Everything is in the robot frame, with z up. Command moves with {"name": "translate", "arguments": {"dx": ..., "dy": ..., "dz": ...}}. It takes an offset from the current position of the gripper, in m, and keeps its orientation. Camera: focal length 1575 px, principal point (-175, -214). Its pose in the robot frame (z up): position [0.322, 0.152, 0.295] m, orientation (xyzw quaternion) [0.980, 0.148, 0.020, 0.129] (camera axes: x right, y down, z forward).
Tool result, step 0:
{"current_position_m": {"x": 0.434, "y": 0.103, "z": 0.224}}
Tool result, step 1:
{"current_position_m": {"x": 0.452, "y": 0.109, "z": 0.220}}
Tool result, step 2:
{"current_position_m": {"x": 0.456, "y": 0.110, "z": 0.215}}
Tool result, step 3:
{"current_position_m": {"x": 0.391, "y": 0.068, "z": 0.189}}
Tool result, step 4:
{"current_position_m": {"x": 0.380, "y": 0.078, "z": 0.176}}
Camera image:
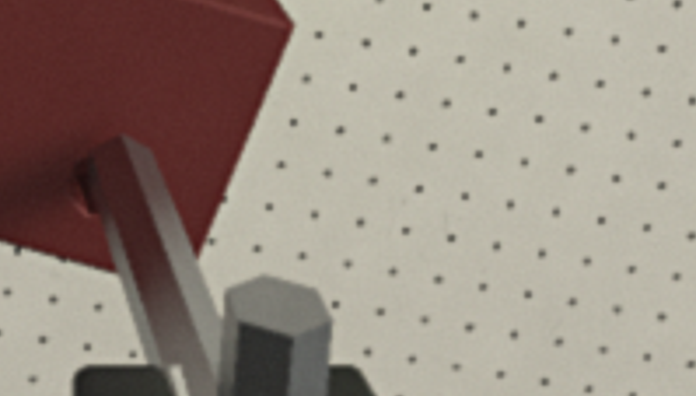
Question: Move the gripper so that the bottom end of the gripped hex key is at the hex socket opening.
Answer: {"name": "translate", "arguments": {"dx": 0.000, "dy": -0.004, "dz": -0.002}}
